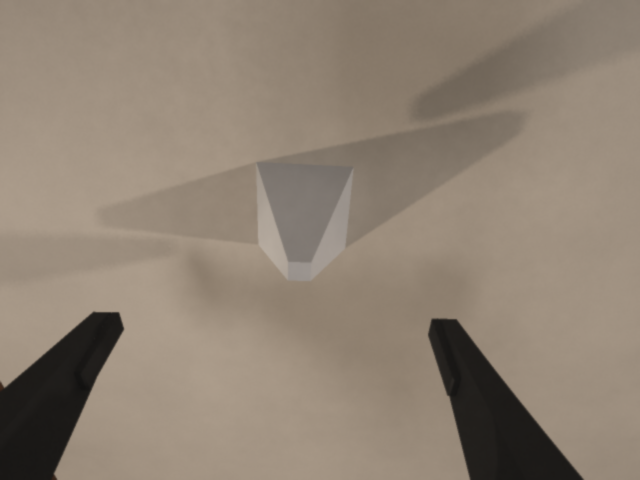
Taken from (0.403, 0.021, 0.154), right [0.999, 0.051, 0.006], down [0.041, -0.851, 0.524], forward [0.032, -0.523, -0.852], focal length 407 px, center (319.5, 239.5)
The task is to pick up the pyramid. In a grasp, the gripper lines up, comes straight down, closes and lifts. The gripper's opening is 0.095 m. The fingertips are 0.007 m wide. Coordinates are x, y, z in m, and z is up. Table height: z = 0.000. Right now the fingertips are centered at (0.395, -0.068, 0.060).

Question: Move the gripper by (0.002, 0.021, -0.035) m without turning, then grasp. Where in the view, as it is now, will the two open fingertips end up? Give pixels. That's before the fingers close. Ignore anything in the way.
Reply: (157, 207) and (423, 213)

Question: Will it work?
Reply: Yes

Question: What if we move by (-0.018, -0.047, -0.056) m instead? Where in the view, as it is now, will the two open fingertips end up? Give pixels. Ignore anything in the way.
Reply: (151, 311) and (347, 314)

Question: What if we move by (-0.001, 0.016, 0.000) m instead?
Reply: (107, 279) and (435, 286)
